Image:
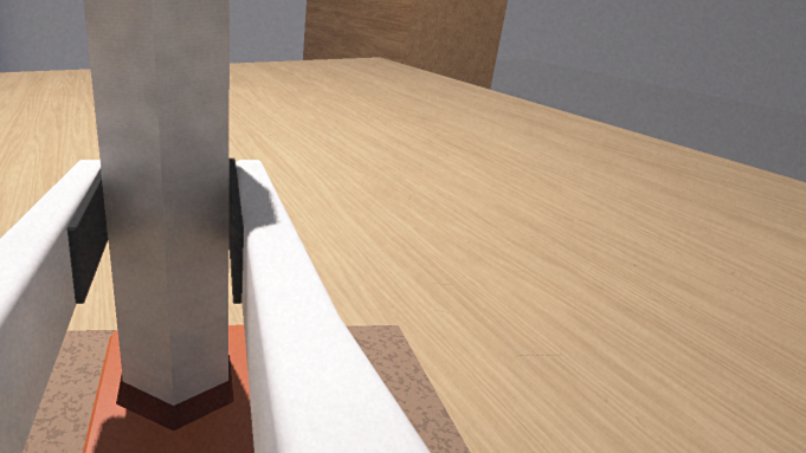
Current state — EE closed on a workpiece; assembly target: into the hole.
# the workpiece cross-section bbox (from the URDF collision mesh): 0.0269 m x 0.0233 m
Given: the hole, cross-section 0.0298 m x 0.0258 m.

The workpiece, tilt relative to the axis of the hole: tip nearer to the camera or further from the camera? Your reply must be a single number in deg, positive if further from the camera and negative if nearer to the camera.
2
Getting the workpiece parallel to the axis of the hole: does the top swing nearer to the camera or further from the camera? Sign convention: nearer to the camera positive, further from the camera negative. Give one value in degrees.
-2
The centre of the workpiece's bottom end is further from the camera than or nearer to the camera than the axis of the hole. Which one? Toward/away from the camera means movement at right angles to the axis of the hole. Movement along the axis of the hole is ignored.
Further
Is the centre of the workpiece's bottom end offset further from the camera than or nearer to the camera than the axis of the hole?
Further
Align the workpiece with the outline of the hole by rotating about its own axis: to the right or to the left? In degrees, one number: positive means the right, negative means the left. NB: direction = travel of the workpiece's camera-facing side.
1
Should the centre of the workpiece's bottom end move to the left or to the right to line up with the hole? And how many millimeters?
0.4 mm left
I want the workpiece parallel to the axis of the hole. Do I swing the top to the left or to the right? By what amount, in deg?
1° right
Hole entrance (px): (176, 378)
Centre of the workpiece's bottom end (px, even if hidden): (177, 362)
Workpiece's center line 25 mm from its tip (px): (173, 273)
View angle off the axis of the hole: 47°
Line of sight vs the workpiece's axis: 47°
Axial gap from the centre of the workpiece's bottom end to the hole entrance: 2.7 mm
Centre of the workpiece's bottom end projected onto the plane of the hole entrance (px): (177, 371)
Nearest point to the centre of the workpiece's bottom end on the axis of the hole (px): (175, 368)
